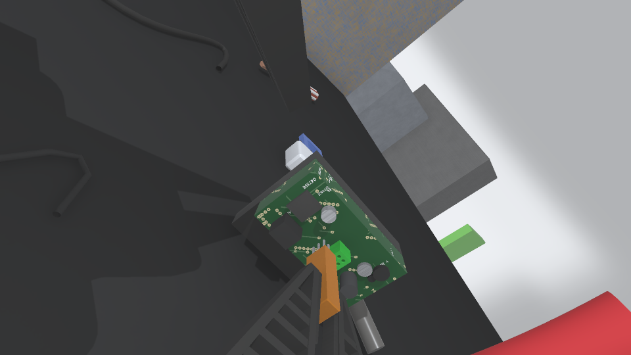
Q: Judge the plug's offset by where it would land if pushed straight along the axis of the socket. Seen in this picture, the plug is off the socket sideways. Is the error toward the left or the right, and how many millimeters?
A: Toward the left, 6.1 mm
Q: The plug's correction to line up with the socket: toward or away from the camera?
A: Away
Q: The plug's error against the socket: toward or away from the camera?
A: Toward
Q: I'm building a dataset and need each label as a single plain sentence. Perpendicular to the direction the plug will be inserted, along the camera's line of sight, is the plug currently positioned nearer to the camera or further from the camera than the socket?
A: It is positioned nearer to the camera.
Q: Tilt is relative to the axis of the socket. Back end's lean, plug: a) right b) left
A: a
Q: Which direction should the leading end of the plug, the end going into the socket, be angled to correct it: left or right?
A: right
